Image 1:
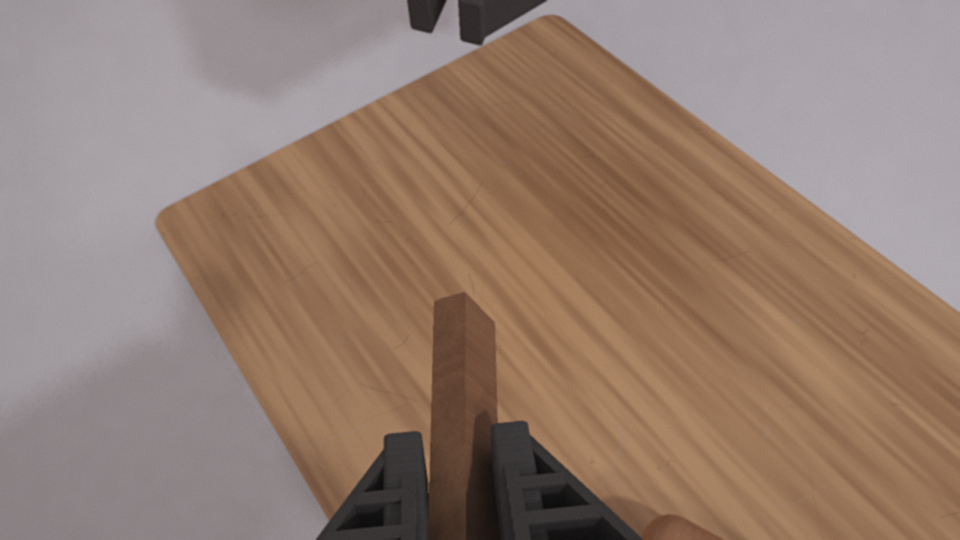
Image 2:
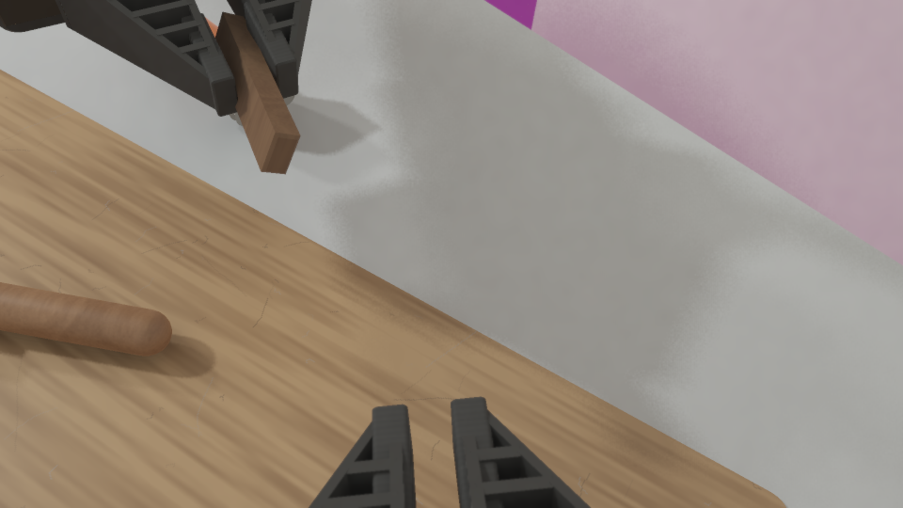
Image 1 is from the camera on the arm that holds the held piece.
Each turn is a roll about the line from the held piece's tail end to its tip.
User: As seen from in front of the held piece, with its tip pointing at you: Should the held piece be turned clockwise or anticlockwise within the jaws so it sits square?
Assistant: Anticlockwise
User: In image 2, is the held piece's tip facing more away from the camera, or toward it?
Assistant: Toward
